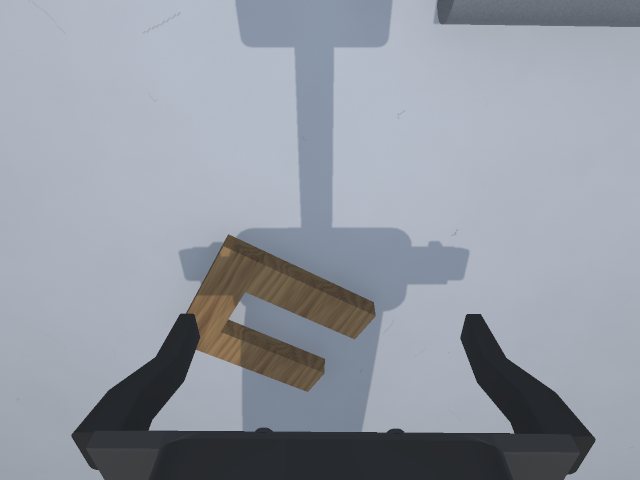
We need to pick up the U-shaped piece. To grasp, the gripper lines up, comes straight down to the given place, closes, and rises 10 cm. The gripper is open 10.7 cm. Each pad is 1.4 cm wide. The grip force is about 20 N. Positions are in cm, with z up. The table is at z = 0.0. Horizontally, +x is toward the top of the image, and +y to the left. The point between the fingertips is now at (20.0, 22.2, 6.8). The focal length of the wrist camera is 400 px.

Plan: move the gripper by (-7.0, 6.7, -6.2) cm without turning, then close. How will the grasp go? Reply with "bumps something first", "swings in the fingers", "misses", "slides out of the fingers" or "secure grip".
secure grip

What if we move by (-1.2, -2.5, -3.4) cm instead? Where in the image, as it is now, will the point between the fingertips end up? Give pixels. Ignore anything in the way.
(380, 294)

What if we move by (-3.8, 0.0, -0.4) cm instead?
(328, 379)
